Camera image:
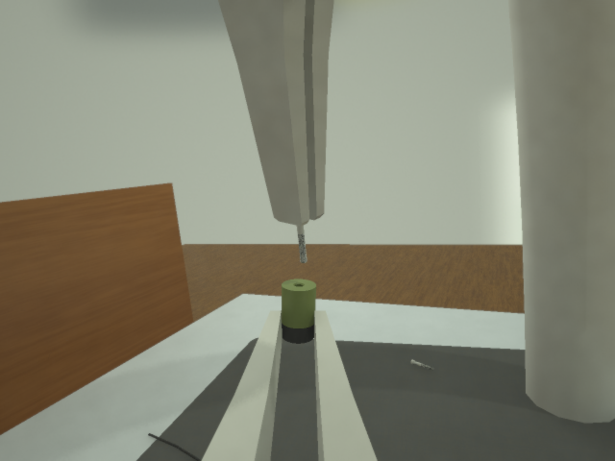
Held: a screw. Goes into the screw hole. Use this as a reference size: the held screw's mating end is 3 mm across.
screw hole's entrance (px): [298, 284]
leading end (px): [303, 261]
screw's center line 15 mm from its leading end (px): [300, 229]
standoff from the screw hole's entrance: 9.8 mm
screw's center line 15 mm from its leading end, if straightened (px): [304, 228]
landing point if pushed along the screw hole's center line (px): [303, 283]
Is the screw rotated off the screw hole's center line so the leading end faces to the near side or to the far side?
far side
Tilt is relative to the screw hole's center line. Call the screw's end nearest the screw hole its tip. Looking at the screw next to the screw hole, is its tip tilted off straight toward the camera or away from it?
Its tip is tilted off away from the camera.
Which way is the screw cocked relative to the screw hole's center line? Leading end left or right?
right
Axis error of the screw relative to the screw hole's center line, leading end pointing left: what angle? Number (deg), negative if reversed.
-6.5
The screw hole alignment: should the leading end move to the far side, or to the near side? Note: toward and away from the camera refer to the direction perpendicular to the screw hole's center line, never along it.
near side
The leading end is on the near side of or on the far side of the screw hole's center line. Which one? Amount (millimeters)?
far side, 2.4 mm
